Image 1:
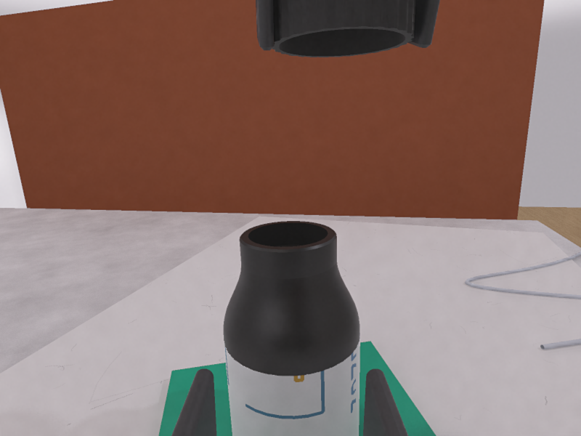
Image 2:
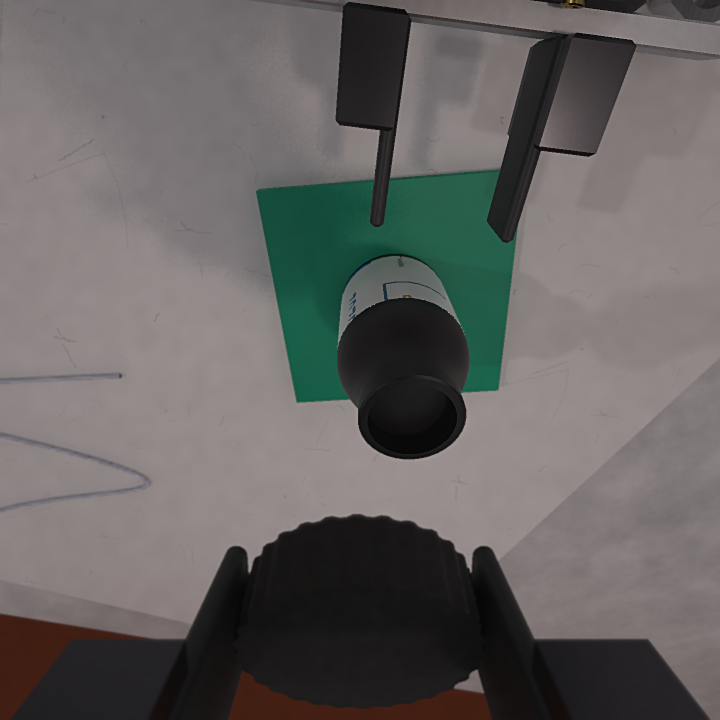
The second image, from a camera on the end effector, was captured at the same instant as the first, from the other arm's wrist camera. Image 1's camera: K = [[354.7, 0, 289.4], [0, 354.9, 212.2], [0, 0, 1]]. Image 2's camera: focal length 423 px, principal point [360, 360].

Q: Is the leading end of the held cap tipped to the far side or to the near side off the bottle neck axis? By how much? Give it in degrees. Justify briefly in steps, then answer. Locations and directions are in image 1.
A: If it were straight, the held cap would be seen about 101° from end-on
It's seen about 101° from end-on
Its rear end leans 101 - 101 = 0°
Answer: 0°
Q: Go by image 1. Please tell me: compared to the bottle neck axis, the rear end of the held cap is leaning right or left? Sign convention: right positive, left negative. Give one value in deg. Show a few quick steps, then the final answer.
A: Leading end at [340, 44]
10 mm back along its center line: [340, 7]
If it were straight, that would be at [340, 7]
The difference has a component of 0.0 px right
At about 3.44 px/mm, that's 0.0 / 3.44 = 0.0 mm
Its rear end leans asin(0.0 / 10) = 0° that way
Answer: 0
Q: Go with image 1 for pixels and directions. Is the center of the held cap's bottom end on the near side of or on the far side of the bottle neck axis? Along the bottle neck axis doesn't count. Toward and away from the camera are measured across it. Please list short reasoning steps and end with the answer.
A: Image 1: leading end at [340, 44], bottle neck at [287, 233]
Image 2: leading end at [360, 586], bottle neck at [412, 421]
Let g be the gap along the axis, d the offset away from image 1's camera, and s the offset to the right in image 1
s ≈ 18.6 mm
In image 1 it looks 55.7 mm out along the axis: 0.95 g + 0.3 d - 0.02 s = 55.7
In image 2 it looks 29.1 mm out along the axis: 0.65 g + 0.71 d - 0.27 s = 29.1
Solving: g = 61.7 mm, d = -8.4 mm
Answer: near side
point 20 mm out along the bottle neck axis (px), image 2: [419, 466]
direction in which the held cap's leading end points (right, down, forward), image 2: [0.00, -0.52, 0.85]
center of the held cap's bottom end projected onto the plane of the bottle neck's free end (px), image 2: [360, 394]
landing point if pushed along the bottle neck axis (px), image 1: [340, 239]
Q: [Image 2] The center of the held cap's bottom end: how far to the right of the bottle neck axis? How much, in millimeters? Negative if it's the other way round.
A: -15.8
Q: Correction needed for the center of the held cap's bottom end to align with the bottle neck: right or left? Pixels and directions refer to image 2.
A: right
